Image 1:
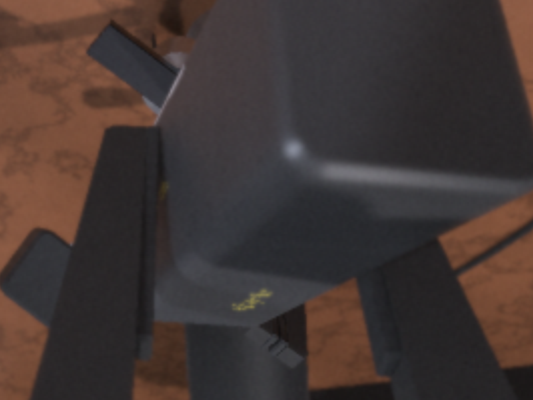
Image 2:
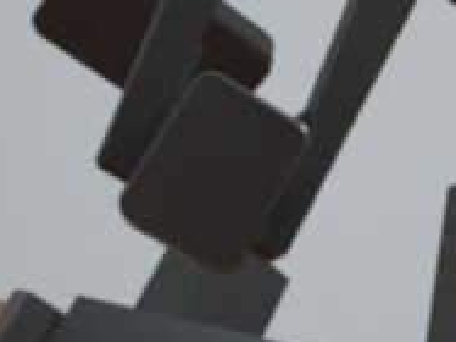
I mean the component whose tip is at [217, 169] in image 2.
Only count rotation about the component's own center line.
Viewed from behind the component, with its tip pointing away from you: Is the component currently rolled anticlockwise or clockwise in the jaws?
Anticlockwise
